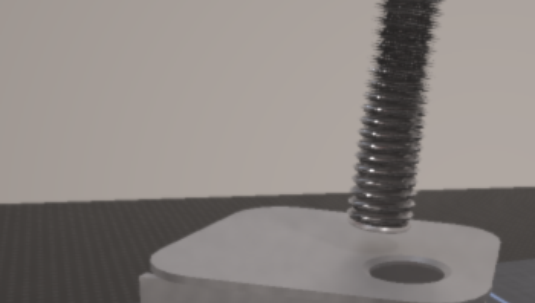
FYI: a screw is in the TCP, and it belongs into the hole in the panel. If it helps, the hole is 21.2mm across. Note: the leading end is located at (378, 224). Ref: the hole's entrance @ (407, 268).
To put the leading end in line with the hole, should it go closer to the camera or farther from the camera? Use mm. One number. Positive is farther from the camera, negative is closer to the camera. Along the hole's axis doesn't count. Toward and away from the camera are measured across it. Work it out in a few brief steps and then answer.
Leading end at (378, 224), hole at (407, 268)
Gap along the axis ≈ 7.3 mm
Pushed straight in, it lands at (377, 247)
Its miss has a component of 19.2 px farther from the camera
Scale that way ≈ 1.02 px/mm
Offset = 19.2 / 1.02 = 18.8 mm
Answer: -18.8

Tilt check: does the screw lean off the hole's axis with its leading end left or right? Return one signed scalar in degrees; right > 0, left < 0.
-5
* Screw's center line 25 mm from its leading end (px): (390, 143)
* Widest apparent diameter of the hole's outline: 76 px
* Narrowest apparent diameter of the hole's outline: 24 px
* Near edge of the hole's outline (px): (407, 281)
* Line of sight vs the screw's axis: 75 deg
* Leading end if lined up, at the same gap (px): (408, 243)
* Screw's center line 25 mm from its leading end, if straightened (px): (382, 142)
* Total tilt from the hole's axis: 5 deg
